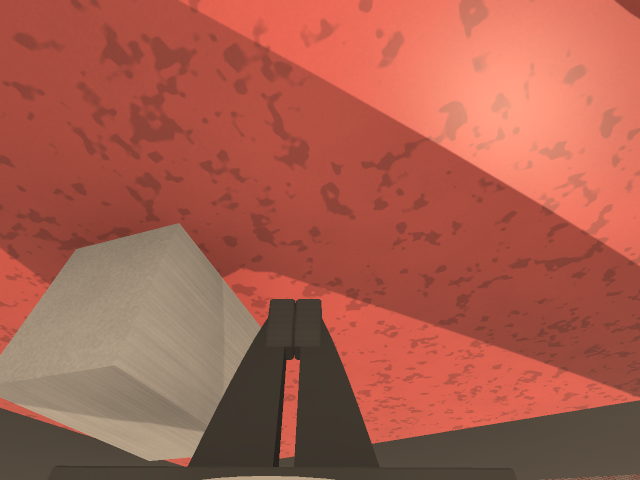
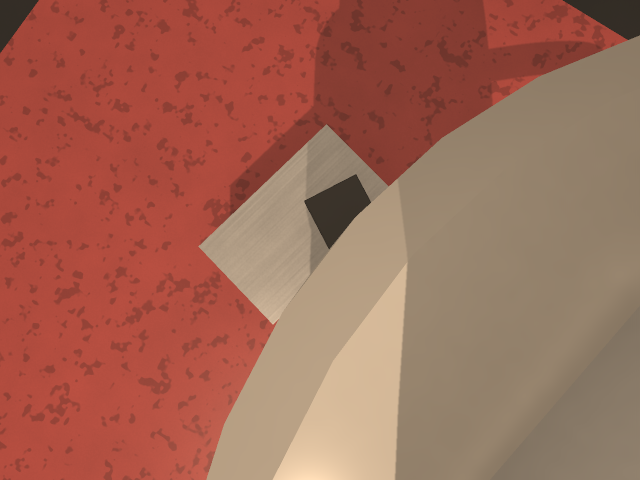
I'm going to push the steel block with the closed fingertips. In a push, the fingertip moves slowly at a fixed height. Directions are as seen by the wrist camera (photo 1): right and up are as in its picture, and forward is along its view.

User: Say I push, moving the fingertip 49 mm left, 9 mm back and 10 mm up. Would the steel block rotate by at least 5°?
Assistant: Yes.

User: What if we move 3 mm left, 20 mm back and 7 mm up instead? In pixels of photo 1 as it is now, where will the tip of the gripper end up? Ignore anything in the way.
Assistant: (283, 296)

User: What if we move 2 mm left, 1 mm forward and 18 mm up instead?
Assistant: (291, 255)

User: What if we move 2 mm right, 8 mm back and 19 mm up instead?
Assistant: (301, 256)

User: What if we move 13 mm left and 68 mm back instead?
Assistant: (193, 385)

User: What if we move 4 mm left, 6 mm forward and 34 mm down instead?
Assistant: (288, 394)
